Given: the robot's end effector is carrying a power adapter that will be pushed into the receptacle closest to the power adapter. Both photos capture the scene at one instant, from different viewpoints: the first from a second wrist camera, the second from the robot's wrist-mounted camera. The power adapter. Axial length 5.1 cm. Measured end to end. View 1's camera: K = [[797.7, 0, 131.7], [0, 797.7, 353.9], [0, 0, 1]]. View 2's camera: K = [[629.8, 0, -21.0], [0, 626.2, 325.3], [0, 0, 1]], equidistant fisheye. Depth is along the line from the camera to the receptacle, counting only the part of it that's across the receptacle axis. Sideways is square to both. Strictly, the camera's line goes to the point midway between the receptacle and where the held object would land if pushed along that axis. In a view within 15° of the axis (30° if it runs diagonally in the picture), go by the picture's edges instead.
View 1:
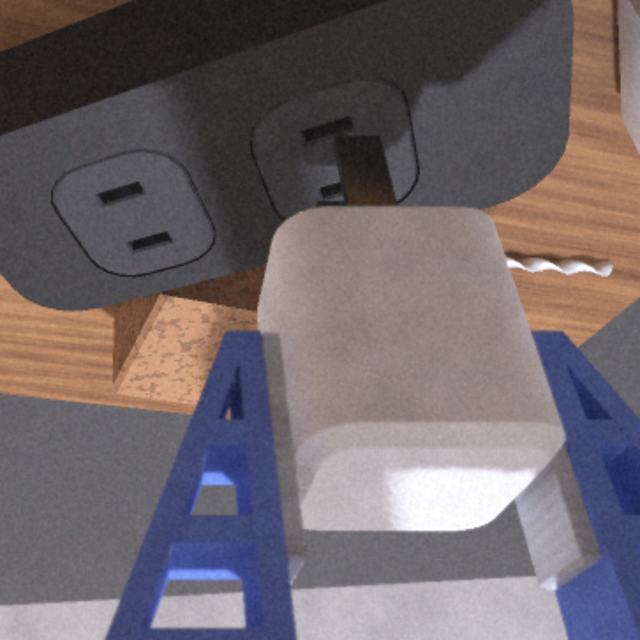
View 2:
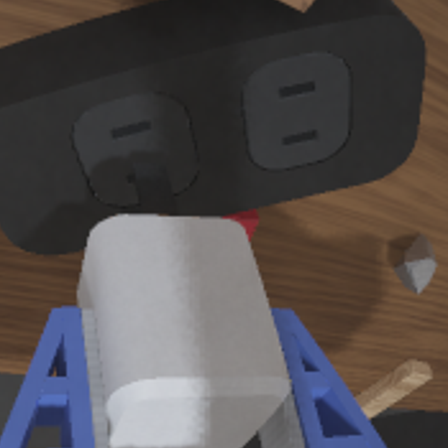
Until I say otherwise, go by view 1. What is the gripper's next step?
Twist the power adapter 23° counterclockwise, as seen from its rear end. Move the power adapter 1.0 mm left and 3.5 mm to the far side. Then slide it straight in.

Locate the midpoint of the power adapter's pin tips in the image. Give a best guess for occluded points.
[345, 171]

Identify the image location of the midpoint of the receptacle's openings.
[336, 160]

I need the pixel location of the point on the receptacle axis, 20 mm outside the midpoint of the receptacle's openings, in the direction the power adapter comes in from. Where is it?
[356, 260]

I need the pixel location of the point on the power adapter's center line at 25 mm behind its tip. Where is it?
[374, 308]

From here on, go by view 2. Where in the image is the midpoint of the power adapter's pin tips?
[141, 188]

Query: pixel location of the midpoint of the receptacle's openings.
[138, 154]

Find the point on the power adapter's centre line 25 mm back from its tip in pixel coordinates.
[164, 291]

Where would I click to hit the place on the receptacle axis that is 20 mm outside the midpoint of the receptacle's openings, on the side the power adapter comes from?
[156, 229]

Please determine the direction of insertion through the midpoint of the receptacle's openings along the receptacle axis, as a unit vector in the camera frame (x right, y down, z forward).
[0.00, -0.83, 0.55]

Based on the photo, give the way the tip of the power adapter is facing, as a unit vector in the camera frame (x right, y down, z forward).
[0.00, -0.83, 0.55]

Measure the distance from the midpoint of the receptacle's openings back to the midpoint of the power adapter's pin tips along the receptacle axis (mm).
6.1 mm

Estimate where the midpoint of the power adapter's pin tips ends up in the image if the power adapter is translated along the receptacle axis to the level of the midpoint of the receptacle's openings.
[136, 167]

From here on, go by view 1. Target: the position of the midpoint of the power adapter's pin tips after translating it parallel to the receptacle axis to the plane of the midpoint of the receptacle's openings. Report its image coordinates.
[339, 142]
